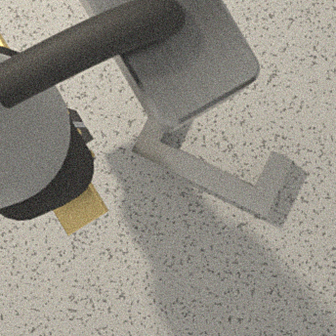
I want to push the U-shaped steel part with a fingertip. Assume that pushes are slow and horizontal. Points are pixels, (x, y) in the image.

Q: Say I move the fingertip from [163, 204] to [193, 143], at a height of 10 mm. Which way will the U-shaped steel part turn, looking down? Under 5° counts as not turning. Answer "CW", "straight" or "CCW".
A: CW
